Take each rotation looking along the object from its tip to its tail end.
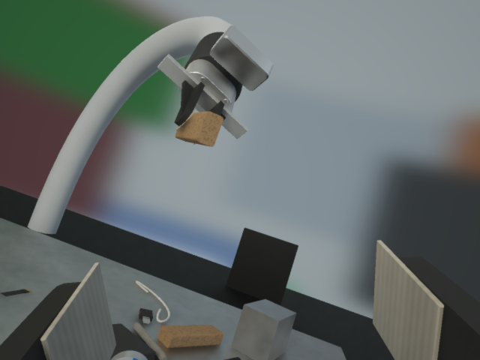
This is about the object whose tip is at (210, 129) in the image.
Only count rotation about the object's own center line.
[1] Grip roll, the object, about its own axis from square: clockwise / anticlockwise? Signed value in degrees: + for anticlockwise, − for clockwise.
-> 18.5
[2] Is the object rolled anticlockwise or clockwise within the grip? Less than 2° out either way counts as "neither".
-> Anticlockwise
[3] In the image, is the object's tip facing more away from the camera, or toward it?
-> Toward
